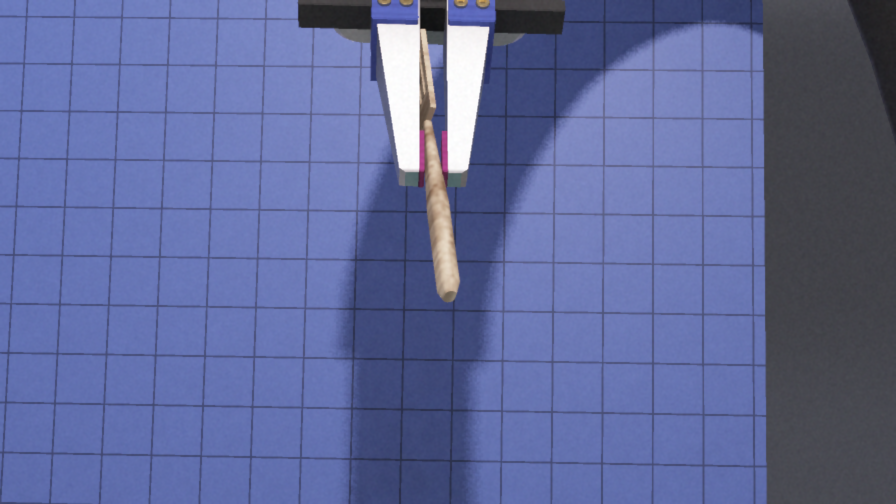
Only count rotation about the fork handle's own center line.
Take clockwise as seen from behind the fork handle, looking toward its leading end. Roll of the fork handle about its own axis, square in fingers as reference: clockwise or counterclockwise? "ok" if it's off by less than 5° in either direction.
counterclockwise
